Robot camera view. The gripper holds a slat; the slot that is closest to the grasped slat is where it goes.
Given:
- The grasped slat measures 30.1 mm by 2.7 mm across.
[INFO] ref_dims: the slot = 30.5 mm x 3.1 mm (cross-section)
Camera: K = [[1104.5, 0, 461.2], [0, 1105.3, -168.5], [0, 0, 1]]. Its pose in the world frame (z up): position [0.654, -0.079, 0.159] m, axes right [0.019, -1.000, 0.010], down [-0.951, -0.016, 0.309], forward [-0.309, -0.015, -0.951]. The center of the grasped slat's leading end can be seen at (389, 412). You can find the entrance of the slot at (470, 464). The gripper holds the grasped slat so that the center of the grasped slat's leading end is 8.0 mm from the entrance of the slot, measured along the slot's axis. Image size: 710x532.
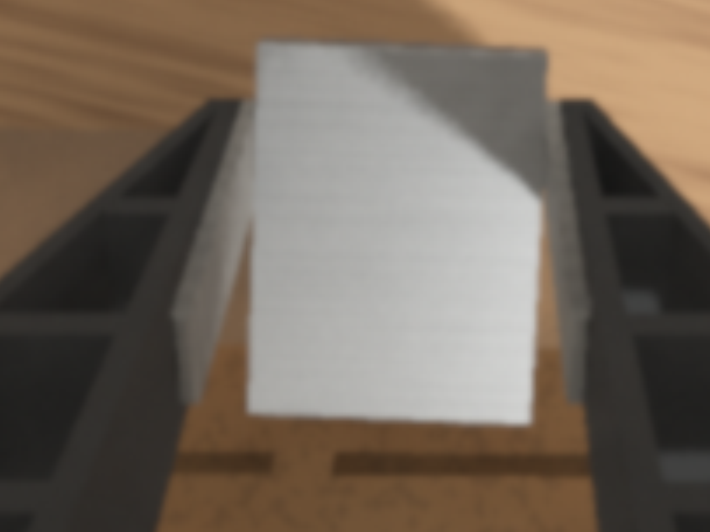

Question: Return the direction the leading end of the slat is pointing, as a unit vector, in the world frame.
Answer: [-0.98, 0.03, 0.21]
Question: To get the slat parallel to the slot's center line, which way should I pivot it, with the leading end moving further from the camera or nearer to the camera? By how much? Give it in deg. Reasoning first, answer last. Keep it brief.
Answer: If it were straight, the slat would be seen about 44° from end-on
It's seen about 56° from end-on
Its rear end leans 56 - 44 = 12° further from the camera, so its leading end points nearer to the camera
So: 12° further
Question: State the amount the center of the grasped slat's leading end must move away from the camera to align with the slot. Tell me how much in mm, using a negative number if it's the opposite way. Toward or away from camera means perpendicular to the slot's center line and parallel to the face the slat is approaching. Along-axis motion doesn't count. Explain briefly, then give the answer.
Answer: Leading end at (389, 412), slot at (470, 464)
Gap along the axis ≈ 8.0 mm
Pushed straight in, it lands at (389, 469)
Its miss has a component of 4.8 px nearer to the camera
Scale that way ≈ 7.73 px/mm
Offset = 4.8 / 7.73 = 0.6 mm
So: 0.6
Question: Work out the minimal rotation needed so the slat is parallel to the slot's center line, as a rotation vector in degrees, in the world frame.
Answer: [0, -12, 2]
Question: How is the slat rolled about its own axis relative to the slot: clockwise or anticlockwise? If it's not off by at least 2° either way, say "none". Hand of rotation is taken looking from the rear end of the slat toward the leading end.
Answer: none
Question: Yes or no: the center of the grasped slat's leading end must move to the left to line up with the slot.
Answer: no
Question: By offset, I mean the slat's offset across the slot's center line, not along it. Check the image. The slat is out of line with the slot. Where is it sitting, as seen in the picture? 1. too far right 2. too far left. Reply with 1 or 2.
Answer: 2
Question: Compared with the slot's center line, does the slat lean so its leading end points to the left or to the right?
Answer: left
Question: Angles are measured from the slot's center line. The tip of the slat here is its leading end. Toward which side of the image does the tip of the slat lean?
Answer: Left
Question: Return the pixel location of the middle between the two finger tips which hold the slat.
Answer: (401, 136)
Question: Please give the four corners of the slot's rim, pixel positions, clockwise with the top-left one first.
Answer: (334, 451), (605, 453), (609, 477), (331, 475)
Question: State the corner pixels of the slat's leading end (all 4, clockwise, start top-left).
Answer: (252, 399), (527, 409), (529, 425), (248, 414)
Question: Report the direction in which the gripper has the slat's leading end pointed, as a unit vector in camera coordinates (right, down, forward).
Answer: [-0.04, 0.99, 0.10]
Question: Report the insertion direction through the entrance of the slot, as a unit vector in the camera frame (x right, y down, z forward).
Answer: [-0.02, 0.95, 0.31]
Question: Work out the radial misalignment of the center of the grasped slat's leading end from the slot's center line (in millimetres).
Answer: 8.9
